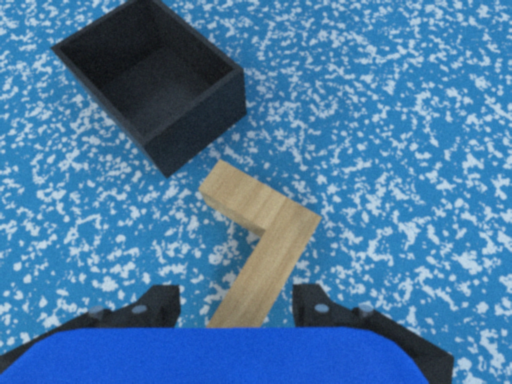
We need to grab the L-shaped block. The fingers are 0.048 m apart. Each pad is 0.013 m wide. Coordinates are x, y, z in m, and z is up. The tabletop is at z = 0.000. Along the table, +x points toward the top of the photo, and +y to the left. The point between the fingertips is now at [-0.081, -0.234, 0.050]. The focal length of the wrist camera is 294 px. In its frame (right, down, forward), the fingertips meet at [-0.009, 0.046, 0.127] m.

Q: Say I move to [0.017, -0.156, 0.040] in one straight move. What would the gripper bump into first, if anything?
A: The tray
